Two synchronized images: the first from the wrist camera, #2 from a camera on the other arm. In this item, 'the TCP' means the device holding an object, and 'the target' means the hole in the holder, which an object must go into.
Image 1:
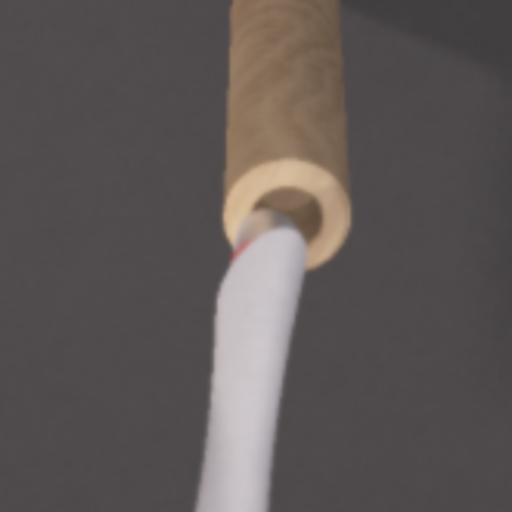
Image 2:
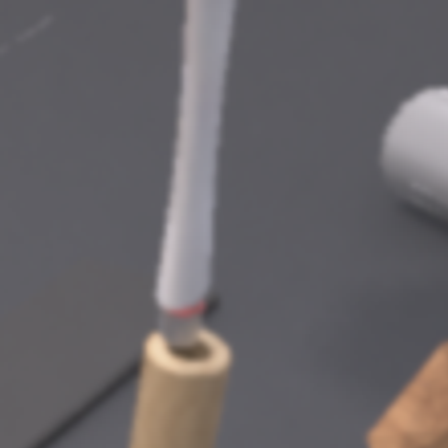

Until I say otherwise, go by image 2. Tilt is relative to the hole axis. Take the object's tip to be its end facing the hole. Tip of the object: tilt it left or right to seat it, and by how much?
Left by 3°
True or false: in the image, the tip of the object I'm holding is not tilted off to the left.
True
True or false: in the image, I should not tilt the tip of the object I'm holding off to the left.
False
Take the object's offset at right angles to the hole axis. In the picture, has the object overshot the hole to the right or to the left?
It has overshot to the left.
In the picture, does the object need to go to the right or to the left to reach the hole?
It needs to go to the right.
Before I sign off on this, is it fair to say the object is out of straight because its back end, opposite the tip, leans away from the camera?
No
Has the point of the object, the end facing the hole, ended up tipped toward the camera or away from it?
Away from it
